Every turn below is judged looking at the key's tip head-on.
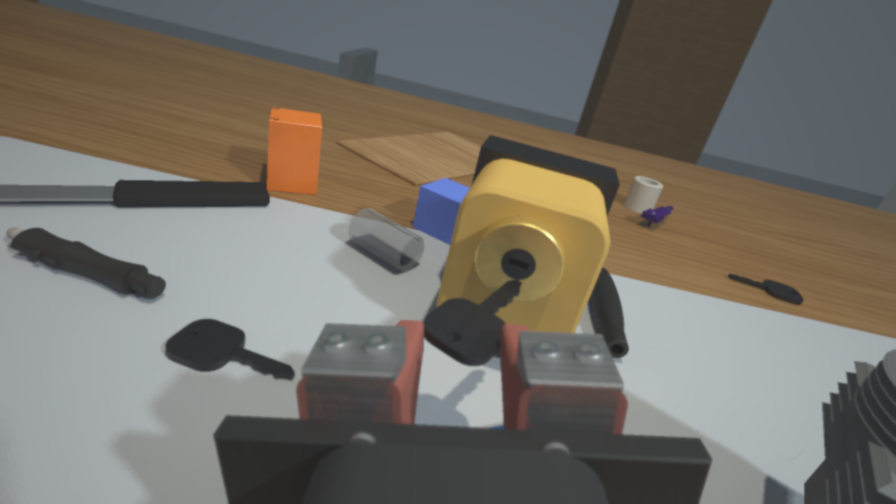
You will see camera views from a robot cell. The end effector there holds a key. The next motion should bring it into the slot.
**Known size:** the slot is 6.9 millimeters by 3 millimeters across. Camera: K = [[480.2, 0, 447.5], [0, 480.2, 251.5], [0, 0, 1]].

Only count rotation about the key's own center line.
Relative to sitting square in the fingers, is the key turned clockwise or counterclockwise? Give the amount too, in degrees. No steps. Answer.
13° counterclockwise

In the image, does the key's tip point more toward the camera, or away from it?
Away
